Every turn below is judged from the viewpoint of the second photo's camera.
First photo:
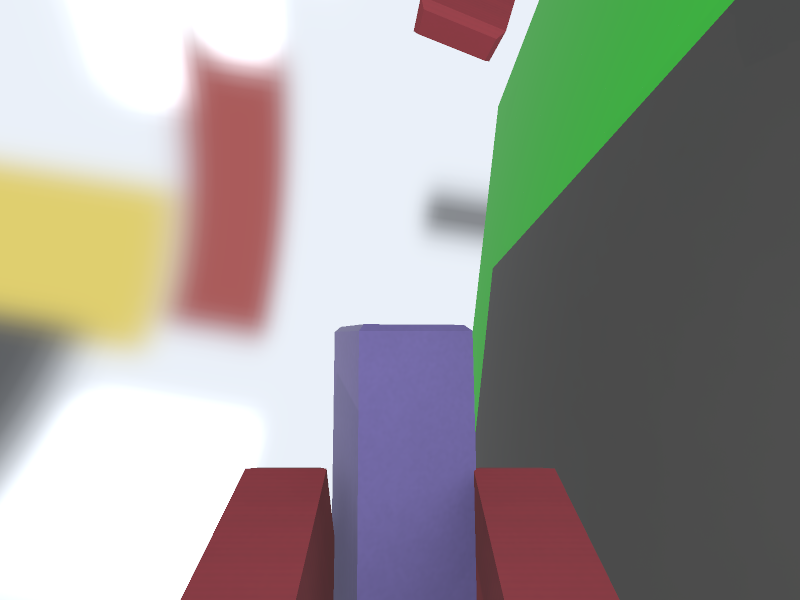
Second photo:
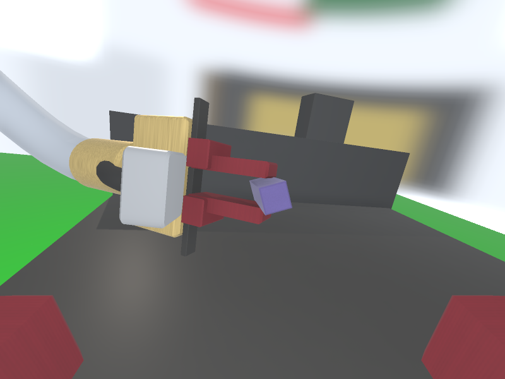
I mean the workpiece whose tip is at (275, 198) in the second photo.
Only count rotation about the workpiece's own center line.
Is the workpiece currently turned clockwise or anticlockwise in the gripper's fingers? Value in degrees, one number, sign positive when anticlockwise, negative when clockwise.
21
